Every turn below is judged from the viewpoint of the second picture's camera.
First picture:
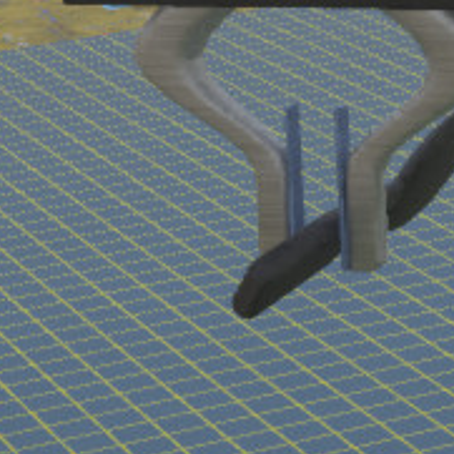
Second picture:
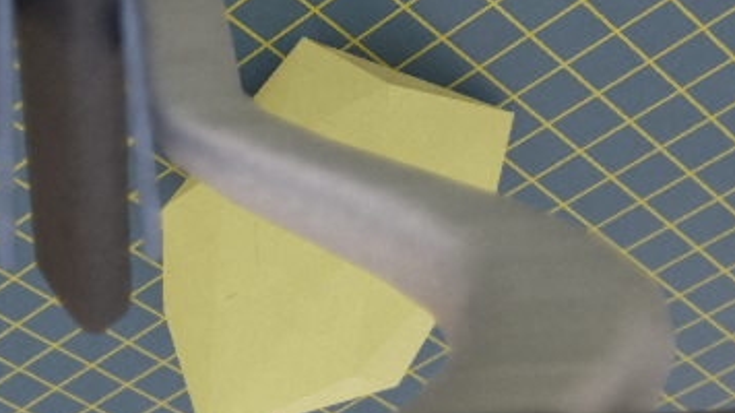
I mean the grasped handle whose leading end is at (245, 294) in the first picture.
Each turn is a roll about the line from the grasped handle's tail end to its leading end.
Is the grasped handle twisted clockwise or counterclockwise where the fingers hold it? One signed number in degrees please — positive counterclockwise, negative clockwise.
31.0
